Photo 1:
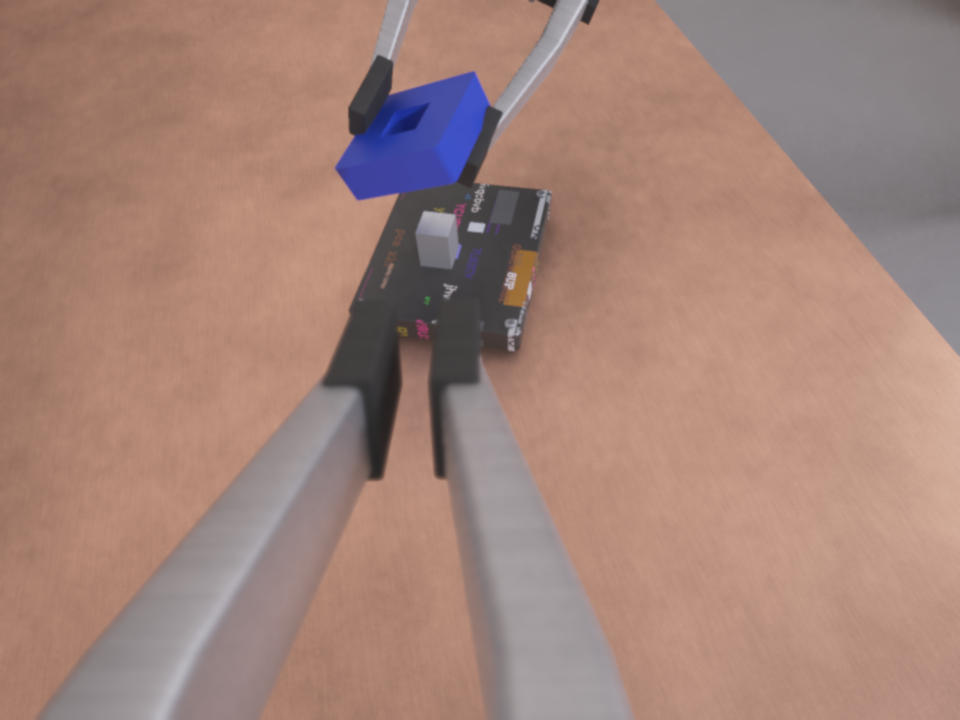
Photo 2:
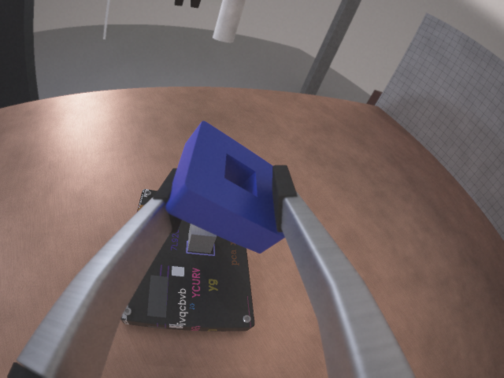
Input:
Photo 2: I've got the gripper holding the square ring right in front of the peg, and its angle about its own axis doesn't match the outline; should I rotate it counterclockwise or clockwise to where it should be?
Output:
Rotate it 5° counterclockwise.
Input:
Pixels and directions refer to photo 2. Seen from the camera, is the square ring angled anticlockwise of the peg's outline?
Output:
No
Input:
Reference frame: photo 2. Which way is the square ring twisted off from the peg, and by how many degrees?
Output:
Clockwise, 5°
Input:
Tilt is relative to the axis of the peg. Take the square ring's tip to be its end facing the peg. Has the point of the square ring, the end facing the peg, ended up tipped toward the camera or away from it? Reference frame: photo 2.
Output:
Toward the camera
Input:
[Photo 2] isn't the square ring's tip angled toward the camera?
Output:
yes
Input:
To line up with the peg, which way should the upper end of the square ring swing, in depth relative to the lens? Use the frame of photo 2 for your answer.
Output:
Toward the lens
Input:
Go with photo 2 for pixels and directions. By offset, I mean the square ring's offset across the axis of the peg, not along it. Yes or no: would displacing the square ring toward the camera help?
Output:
No
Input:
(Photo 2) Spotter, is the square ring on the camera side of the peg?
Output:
Yes
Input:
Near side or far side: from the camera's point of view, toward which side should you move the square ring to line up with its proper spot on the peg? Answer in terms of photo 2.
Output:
Far side
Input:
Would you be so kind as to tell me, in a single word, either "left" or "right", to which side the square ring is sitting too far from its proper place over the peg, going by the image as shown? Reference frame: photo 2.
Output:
right
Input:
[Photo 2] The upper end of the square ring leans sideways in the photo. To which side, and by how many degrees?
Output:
Right, 21°
